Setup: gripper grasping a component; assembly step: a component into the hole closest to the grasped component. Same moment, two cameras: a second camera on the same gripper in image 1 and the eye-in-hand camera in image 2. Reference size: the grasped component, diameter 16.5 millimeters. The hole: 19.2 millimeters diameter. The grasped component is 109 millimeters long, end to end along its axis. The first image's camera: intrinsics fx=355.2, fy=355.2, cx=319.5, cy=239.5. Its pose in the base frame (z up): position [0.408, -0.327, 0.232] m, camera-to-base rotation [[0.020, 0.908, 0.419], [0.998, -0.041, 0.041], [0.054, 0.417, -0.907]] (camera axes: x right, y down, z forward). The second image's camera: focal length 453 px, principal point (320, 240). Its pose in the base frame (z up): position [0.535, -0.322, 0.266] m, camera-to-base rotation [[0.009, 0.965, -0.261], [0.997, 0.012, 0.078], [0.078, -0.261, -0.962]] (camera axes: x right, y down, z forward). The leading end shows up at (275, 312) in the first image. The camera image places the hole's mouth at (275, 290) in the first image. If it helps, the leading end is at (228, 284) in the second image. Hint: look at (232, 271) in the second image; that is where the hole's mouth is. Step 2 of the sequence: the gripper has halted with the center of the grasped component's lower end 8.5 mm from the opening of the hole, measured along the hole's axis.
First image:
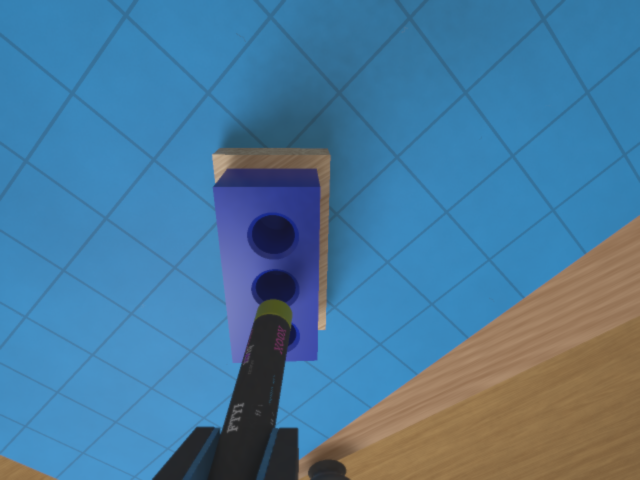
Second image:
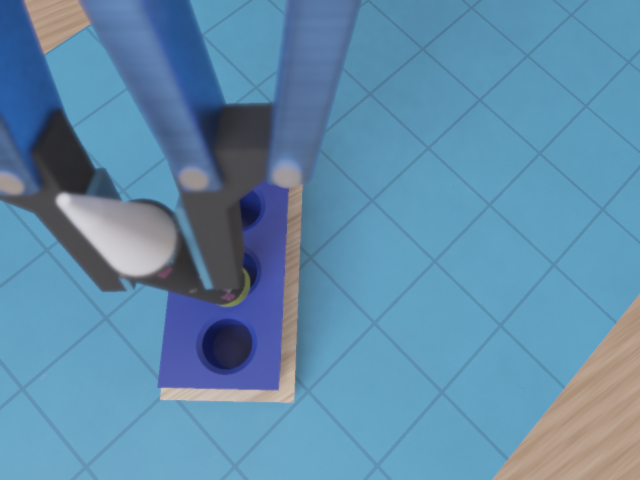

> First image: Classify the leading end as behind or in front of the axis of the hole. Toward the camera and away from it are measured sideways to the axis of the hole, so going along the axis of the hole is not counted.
Behind
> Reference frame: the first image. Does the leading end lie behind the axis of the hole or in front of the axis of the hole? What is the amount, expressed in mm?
Behind, 6.6 mm
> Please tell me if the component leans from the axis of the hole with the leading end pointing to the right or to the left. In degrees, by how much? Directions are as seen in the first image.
Right, 5 degrees
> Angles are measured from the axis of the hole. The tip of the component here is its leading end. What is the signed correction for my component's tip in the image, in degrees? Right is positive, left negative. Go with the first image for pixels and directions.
-5°
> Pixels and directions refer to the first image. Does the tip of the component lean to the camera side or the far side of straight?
It leans to the camera side, by 4°.
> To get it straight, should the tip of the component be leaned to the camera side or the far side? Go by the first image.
Lean it 4° to the far side.
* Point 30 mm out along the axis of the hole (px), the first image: (271, 331)
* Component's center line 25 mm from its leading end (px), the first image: (265, 353)
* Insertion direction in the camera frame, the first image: [-0.05, -0.42, 0.91]
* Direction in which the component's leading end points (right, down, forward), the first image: [0.03, -0.47, 0.88]
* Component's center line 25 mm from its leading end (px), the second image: (212, 276)
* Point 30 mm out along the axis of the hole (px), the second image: (222, 254)
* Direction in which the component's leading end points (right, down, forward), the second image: [0.01, 0.20, 0.98]
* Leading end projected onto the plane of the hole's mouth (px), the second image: (231, 288)
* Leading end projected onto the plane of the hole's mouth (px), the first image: (276, 301)
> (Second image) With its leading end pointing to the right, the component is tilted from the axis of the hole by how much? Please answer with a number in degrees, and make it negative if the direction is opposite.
5
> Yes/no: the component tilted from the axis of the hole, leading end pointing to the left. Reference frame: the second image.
No
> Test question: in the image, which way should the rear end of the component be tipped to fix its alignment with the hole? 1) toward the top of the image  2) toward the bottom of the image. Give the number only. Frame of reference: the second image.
1
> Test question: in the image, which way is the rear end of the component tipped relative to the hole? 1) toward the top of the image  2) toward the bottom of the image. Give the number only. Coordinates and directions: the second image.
2
